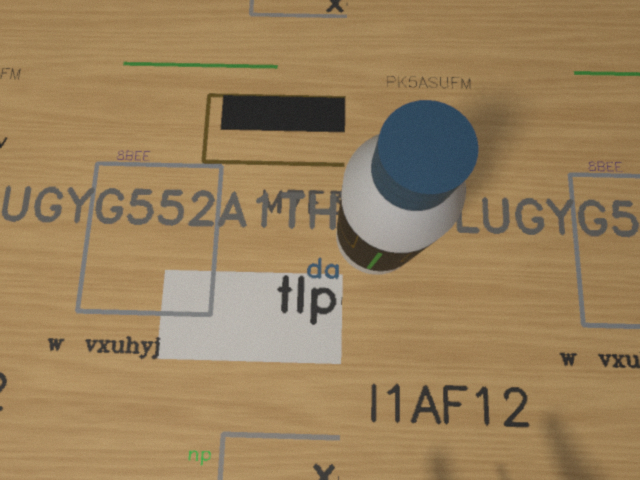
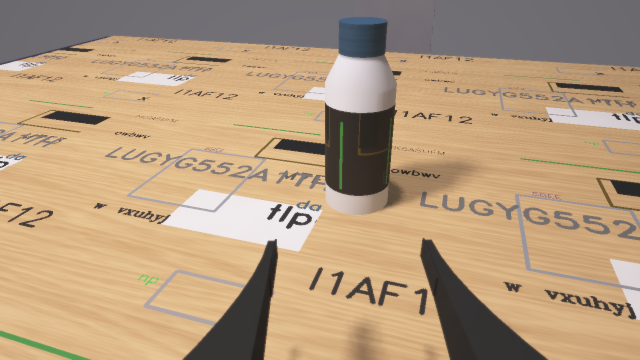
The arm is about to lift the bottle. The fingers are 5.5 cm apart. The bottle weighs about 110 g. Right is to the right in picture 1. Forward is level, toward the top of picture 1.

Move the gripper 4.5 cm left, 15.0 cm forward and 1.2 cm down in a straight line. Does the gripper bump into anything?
Yes
